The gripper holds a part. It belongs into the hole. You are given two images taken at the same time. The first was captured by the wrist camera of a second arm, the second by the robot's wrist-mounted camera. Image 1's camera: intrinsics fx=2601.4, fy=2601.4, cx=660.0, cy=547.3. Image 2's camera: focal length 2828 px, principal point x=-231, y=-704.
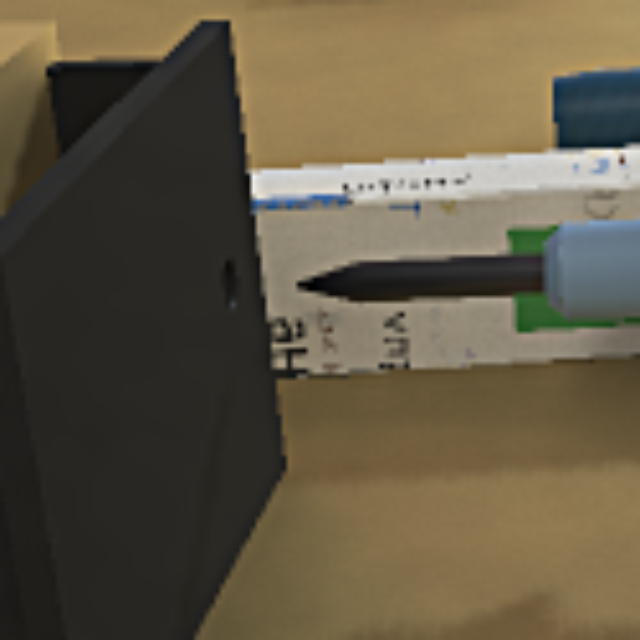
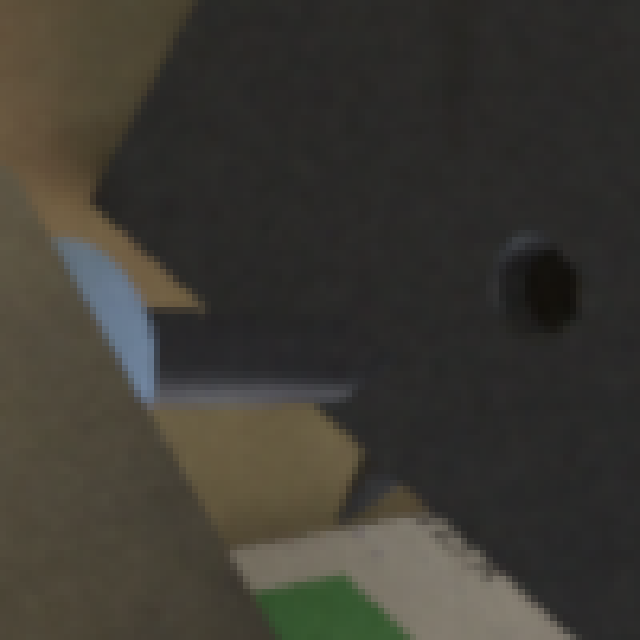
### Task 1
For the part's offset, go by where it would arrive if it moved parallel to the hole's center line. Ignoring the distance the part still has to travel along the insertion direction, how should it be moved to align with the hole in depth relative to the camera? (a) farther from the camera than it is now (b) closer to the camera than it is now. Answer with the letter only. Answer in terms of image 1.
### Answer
b
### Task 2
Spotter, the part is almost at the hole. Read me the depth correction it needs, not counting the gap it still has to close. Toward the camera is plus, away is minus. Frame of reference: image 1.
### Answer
+7 mm
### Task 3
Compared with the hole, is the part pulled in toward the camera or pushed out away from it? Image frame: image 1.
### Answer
Pushed out
